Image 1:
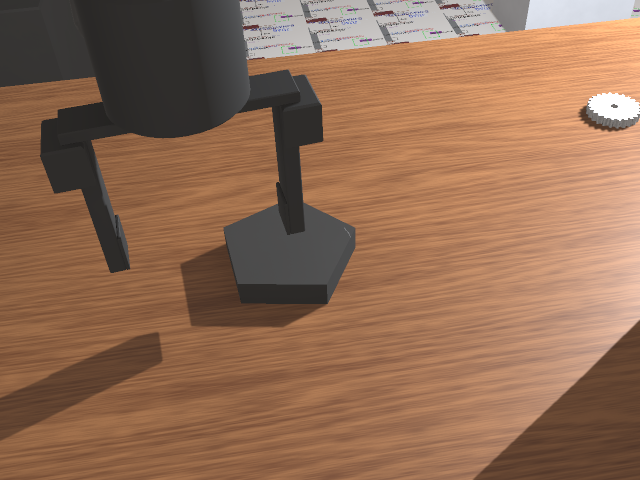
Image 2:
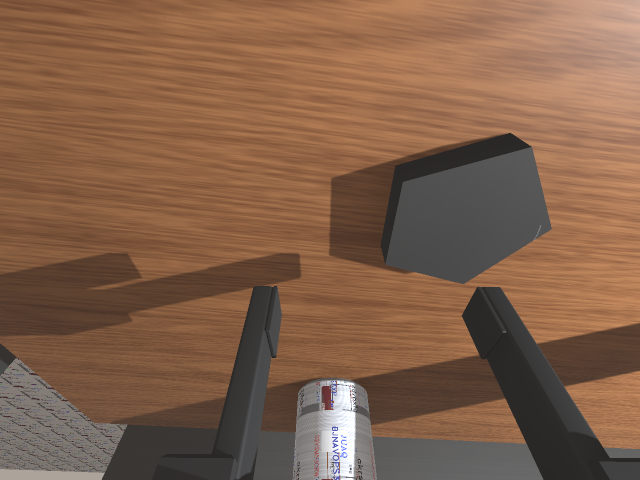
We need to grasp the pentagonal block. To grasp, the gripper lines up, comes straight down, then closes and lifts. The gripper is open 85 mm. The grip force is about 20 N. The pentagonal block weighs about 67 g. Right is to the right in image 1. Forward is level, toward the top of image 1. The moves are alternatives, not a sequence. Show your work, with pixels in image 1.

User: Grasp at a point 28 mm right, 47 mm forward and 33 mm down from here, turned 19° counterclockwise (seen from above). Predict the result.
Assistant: Open fingertips: (209, 255) and (324, 200)
Their height above the table: 14 mm
Way in: clear.
The fingers overlap it by 3 mm from their tips.
Width at the pads: 65 mm
Once gripped, the pads press on it about 20° from head-on.
Weight: about 67 g
Center of mass: (288, 252), 21 mm horizontally from the middle of where it's gripped
The pads can hold that.
Answer: It's held firmly, and lifts cleanly.

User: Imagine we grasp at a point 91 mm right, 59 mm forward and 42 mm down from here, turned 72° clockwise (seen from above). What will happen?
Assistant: Open fingertips: (330, 188) and (410, 258)
Their height above the table: 5 mm
Way in: clear.
Between the pads: nothing. They close 7 mm to the side of it.
Answer: The fingers miss it, and close on air.
